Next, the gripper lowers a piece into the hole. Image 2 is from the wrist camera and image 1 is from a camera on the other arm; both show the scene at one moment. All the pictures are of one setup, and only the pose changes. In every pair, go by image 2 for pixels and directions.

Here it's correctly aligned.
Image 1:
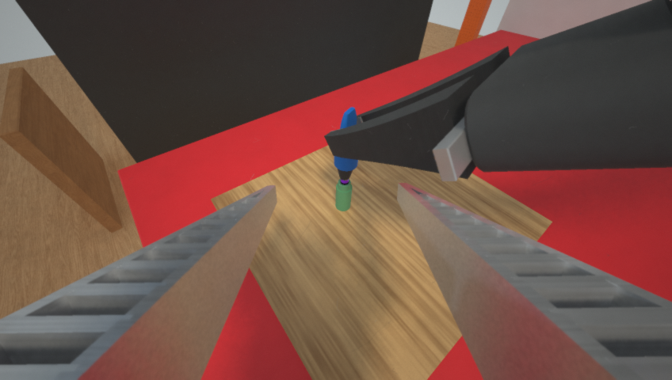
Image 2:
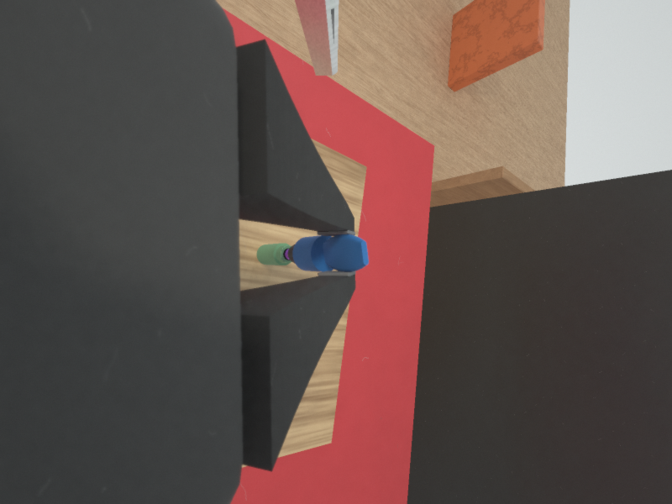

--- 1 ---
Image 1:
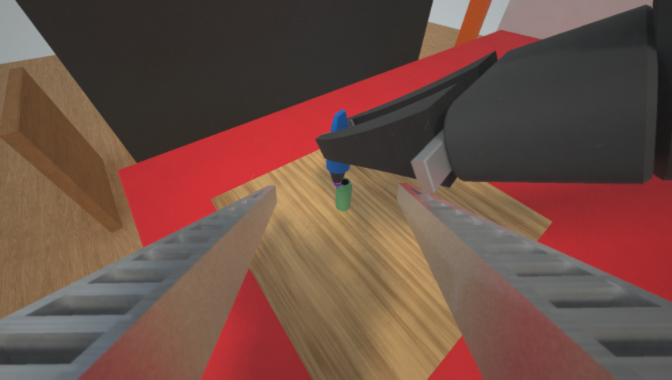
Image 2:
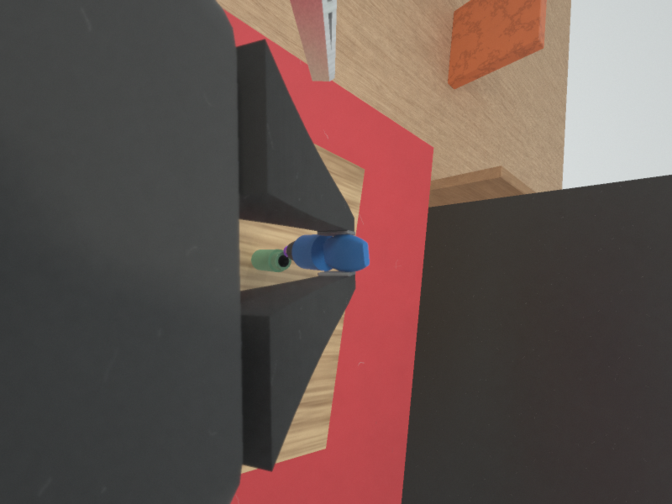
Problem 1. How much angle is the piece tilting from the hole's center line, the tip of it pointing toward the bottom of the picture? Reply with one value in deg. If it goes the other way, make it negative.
-1.0
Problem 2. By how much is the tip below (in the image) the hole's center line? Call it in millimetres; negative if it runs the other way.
-7
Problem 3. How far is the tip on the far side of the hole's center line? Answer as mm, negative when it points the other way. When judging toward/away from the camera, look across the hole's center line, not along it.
3
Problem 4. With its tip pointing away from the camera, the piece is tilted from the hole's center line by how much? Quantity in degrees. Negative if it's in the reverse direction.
-1.3
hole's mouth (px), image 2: [283, 261]
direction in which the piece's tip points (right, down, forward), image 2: [-0.64, -0.02, 0.77]
